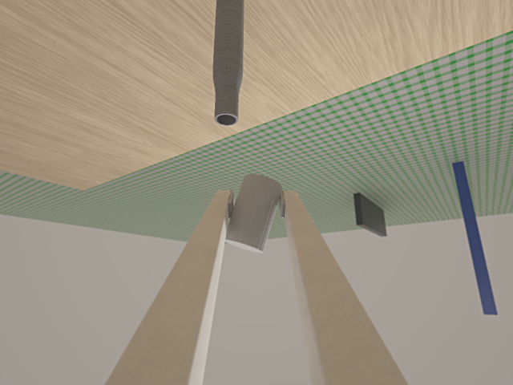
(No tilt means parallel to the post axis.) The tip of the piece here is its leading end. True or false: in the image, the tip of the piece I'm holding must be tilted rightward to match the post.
False

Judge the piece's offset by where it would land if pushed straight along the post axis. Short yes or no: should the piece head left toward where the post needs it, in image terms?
Yes

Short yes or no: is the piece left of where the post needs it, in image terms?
No

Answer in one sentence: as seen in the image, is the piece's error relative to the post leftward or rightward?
Its error is rightward.

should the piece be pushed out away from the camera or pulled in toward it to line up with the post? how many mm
pushed out away from the camera, 19.2 mm
